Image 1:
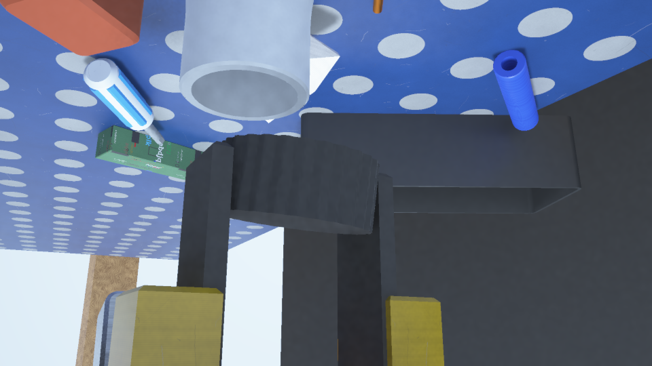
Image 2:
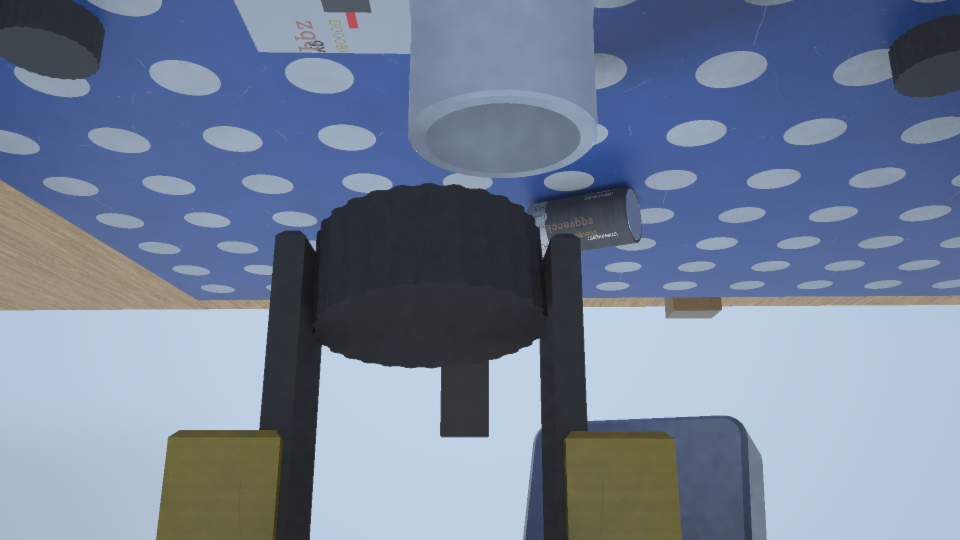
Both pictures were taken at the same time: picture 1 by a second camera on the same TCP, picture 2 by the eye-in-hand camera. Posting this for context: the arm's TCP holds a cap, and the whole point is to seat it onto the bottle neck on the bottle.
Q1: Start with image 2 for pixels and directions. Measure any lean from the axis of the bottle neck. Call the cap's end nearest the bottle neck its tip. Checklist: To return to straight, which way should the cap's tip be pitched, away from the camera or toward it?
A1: The tip should be pitched 9° toward the camera.
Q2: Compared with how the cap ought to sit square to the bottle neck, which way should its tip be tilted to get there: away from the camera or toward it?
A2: Toward it
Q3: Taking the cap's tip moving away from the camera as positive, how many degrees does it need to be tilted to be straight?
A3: -9°
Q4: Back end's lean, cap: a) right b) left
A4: a
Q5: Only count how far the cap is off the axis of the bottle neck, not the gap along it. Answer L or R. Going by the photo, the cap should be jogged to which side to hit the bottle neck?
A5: R
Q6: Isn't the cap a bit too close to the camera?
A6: No
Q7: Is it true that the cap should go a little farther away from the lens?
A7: No
